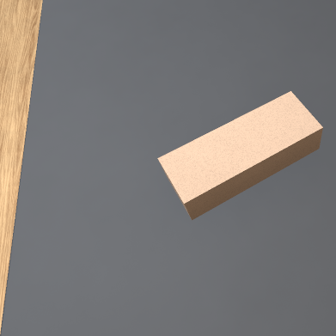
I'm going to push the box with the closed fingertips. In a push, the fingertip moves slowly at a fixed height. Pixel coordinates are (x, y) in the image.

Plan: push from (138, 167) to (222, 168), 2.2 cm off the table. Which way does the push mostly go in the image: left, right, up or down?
right

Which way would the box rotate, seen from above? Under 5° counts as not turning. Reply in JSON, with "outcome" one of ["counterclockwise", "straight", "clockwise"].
{"outcome": "counterclockwise"}
